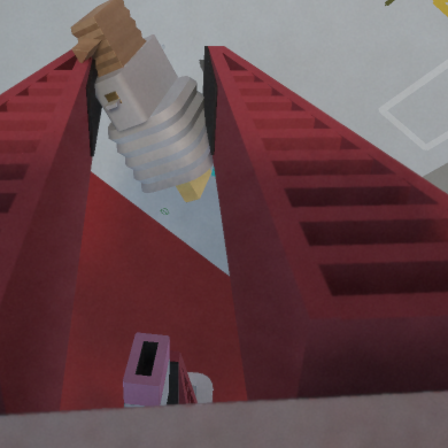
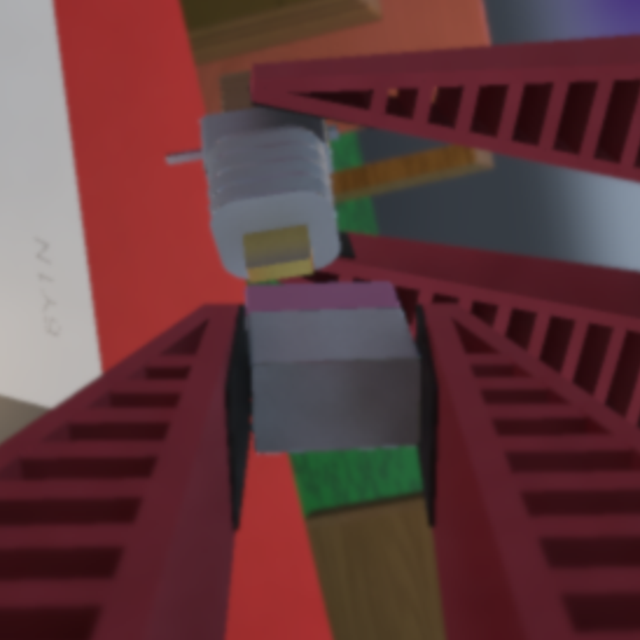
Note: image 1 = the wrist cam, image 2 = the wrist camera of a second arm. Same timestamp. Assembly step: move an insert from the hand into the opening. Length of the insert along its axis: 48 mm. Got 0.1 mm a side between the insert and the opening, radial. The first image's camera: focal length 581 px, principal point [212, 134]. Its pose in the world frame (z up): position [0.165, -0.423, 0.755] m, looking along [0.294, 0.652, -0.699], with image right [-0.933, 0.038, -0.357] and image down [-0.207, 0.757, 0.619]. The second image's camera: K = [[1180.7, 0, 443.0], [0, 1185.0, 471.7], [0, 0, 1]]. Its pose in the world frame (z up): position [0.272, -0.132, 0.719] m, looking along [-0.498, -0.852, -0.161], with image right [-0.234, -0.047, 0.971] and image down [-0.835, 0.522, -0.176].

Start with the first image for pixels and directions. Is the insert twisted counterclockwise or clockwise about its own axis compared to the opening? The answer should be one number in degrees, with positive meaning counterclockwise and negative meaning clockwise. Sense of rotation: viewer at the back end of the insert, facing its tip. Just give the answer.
-10
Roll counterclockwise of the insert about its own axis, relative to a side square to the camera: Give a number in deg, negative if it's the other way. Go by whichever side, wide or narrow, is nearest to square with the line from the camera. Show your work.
Across its tip, its midline runs from [193, 189] to [205, 185]
Square to the camera, that would run from [192, 191] to [205, 183]
So it's rolled about 32° clockwise
So: -32
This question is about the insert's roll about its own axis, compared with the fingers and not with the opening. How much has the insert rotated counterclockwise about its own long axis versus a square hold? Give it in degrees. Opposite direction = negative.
-23
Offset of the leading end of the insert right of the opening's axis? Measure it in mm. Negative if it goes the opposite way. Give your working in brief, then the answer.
Tip at [199, 187], opening at [147, 358]
Gap along the axis ≈ 59.2 mm
Pushed straight in, it lands at [192, 356]
Its miss has a component of 45.8 px right
Scale that way ≈ 3.45 px/mm
Offset = 45.8 / 3.45 = 13.3 mm
So: 13.3
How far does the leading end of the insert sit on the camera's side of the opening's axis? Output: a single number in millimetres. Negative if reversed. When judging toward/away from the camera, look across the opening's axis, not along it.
-0.4
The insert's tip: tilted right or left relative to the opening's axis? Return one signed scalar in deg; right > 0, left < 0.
29
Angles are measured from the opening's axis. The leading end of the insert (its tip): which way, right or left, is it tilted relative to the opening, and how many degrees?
Right, 29°
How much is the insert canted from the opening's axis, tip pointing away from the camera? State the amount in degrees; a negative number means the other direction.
-6
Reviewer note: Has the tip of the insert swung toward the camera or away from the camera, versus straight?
The tip has swung 6° toward the camera.
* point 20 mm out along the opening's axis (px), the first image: [146, 307]
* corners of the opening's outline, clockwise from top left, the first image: [144, 341], [157, 343], [150, 375], [135, 374]
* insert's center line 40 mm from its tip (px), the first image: [114, 43]
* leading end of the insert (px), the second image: [280, 271]
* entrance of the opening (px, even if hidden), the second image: [319, 324]
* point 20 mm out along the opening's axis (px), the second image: [308, 271]
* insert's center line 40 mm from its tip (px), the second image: [262, 110]
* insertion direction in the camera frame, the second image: [0.17, 0.47, -0.87]
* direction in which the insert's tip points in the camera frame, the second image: [0.16, 0.84, -0.52]
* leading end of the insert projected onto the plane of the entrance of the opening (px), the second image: [303, 421]
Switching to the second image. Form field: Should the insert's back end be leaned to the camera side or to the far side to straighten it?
The back end should be leaned 29° to the far side.
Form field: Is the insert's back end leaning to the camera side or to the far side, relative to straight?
The back end leans 29° to the camera side.
